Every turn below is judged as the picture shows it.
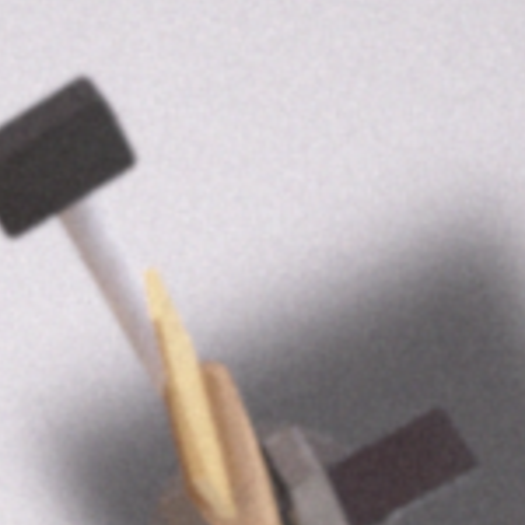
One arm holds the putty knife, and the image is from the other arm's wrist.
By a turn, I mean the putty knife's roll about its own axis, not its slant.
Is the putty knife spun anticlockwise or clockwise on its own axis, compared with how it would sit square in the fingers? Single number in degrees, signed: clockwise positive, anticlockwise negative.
15

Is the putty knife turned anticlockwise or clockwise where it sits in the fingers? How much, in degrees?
15° clockwise
